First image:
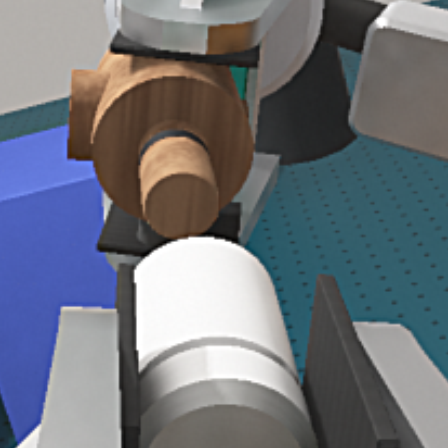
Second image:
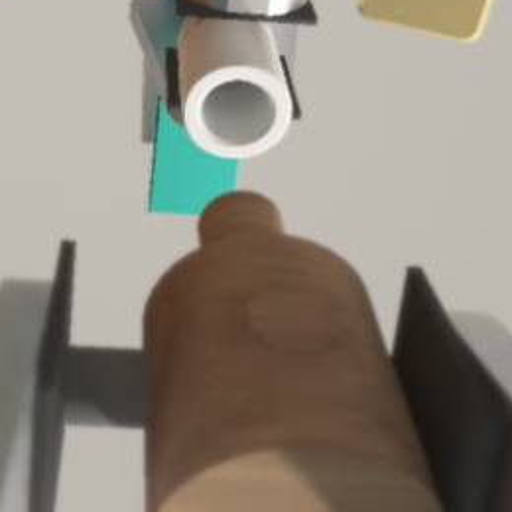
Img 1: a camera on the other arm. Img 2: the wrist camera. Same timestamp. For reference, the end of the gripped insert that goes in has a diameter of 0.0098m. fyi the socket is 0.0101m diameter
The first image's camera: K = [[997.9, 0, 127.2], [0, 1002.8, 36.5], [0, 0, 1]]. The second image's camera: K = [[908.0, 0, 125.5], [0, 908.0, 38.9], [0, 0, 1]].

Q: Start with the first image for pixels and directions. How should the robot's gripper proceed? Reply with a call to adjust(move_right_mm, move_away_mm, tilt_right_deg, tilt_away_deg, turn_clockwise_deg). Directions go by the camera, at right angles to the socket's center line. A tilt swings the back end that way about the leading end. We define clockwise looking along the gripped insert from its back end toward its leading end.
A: adjust(0.5, -1.7, 1, 1, 0)
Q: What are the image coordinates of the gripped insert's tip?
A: (181, 206)
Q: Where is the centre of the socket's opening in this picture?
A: (199, 304)
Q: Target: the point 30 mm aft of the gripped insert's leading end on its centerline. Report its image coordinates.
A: (166, 113)
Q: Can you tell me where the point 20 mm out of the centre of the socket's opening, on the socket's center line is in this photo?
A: (186, 212)
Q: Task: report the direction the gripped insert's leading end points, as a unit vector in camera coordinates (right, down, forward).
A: [0.02, 0.31, -0.95]
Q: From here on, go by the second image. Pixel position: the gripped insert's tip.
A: (239, 222)
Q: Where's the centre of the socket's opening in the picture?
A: (236, 112)
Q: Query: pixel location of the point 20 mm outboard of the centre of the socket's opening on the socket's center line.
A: (250, 196)
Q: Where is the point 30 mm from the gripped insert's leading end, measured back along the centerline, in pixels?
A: (276, 442)
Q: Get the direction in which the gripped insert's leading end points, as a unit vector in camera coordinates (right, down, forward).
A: [0.00, -0.45, 0.89]
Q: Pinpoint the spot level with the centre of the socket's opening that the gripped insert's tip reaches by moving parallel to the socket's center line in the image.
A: (223, 112)
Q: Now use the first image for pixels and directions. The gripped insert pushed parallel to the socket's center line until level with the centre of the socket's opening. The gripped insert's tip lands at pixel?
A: (196, 319)
